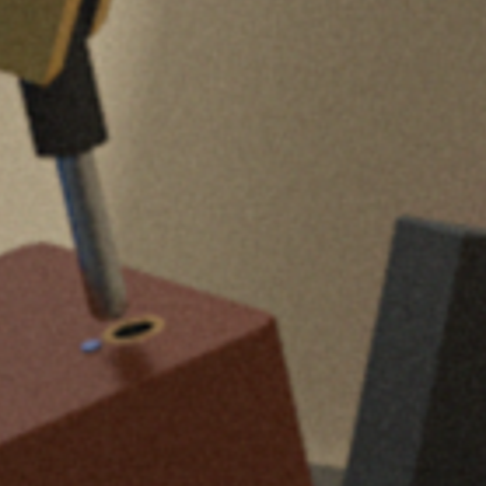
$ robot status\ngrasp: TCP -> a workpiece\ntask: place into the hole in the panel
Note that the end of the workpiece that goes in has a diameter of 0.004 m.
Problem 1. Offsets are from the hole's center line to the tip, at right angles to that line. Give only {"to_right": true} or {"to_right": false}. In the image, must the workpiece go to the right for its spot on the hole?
{"to_right": true}

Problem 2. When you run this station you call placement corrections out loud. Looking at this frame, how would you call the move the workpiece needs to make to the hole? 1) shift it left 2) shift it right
2

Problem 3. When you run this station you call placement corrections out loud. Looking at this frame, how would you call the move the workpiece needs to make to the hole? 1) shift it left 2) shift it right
2
